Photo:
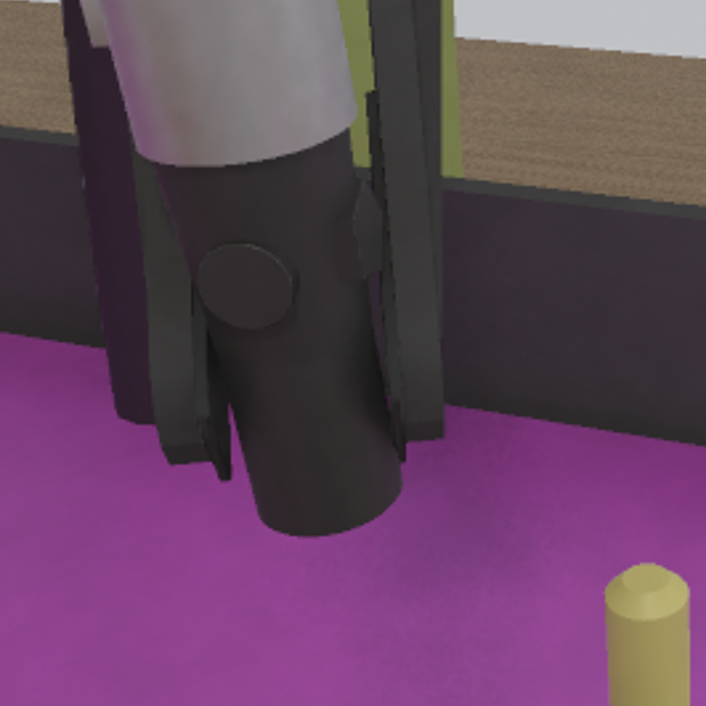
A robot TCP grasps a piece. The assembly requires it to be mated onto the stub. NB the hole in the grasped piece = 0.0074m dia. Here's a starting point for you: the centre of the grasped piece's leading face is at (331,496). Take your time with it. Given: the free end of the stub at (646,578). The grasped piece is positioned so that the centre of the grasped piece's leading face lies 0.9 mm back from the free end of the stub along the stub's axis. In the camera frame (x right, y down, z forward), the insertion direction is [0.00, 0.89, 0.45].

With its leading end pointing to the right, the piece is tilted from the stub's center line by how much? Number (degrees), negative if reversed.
3.4

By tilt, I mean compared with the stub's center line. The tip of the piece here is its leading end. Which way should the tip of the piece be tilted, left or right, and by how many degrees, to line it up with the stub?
Left, 3.4 degrees

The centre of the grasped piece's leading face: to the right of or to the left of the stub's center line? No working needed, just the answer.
left

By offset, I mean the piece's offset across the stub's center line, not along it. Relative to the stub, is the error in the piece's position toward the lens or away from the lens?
Away from the lens
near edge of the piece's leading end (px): (328,537)
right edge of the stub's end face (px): (669,575)
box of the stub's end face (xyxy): [622, 564, 669, 593]
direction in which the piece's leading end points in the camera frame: [0.06, 0.89, 0.46]
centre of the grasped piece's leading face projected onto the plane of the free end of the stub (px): (332,505)
